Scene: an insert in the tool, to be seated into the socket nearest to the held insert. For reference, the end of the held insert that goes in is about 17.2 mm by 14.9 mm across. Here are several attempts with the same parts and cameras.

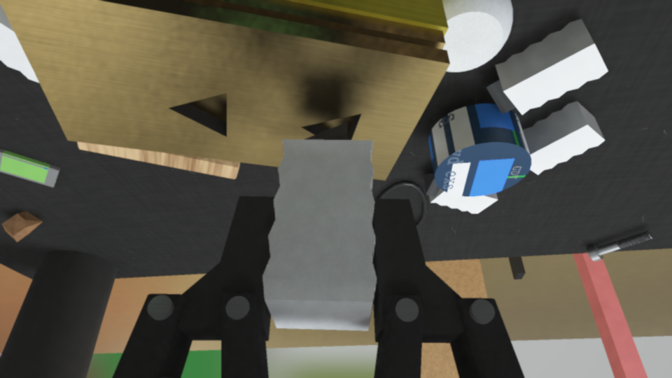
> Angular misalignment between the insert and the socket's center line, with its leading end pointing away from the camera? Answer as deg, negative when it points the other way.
+2

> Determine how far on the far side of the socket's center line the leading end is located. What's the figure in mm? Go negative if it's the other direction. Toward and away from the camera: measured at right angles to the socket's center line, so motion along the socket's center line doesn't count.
-2.7

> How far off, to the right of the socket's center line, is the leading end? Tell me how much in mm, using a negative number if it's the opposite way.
-1.8
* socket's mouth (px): [336, 132]

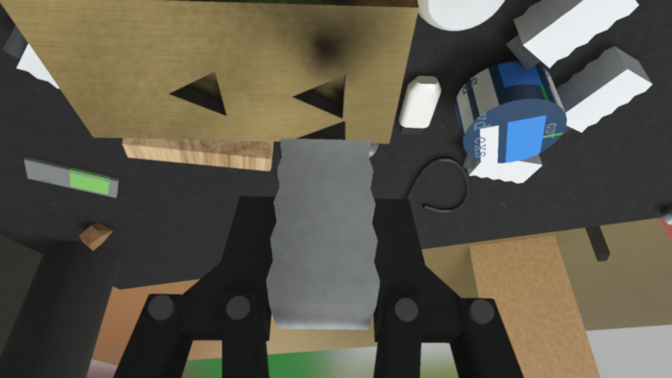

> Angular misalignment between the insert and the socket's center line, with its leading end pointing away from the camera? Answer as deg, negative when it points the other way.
0

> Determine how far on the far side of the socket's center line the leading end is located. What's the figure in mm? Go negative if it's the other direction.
0.0

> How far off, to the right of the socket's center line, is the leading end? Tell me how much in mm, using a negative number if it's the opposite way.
0.0
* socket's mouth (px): [326, 97]

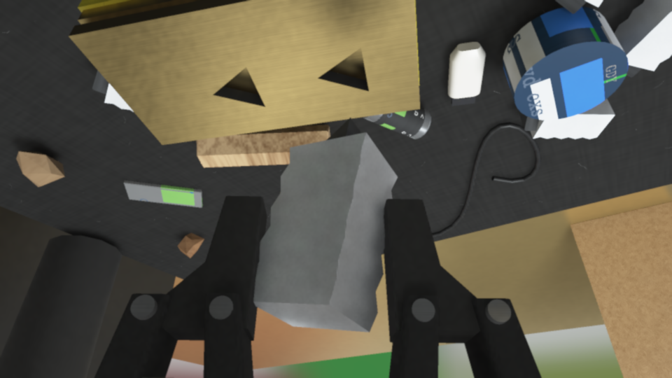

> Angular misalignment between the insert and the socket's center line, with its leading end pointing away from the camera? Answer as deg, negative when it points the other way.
-2

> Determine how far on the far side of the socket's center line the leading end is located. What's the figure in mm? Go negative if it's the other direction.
-2.9

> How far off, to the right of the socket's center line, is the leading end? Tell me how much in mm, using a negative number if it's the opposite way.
-0.4
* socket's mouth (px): [349, 73]

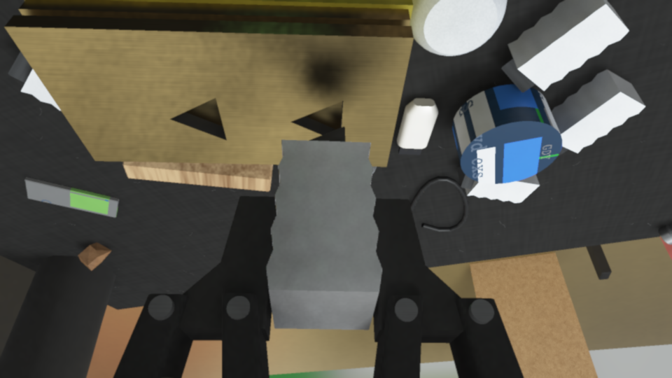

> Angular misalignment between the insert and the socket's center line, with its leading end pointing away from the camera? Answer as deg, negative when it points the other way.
+5

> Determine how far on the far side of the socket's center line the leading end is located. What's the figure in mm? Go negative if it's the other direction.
-2.6

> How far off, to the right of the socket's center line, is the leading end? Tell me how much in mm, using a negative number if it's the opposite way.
+0.4
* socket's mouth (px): [324, 122]
